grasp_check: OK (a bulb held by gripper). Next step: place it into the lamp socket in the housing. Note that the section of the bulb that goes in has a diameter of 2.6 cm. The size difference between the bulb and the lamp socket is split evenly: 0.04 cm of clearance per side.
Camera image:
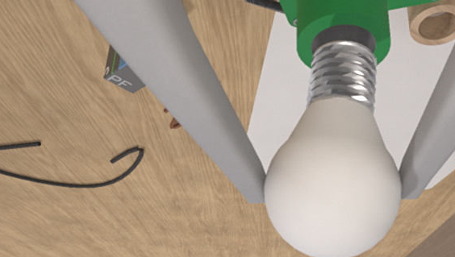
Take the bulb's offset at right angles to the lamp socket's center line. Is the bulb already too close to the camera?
Yes
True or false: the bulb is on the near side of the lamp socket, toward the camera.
True
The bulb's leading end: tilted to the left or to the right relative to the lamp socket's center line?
right
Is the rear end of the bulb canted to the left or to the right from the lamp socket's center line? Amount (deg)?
left, 6.3 degrees
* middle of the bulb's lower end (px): (344, 61)
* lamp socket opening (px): (343, 47)
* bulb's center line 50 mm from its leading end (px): (333, 177)
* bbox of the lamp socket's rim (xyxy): [311, 24, 376, 67]
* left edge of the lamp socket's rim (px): (311, 49)
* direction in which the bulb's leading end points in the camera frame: [0.10, -0.92, 0.37]
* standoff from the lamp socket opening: 11 mm
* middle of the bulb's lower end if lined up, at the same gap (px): (344, 70)
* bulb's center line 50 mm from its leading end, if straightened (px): (349, 177)
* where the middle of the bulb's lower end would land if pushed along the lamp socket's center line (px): (343, 37)
